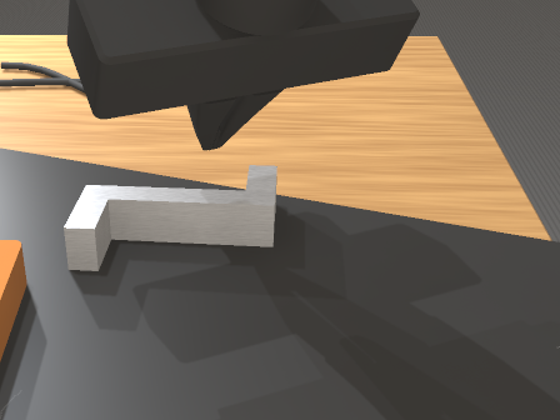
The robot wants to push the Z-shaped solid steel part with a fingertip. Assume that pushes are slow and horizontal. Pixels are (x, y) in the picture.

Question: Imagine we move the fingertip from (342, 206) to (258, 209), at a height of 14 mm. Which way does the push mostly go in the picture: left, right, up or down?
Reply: left

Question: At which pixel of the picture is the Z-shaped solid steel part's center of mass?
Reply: (177, 215)

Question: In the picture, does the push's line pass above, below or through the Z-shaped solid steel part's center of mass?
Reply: Through it

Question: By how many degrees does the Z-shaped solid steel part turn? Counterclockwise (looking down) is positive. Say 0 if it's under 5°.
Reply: 0
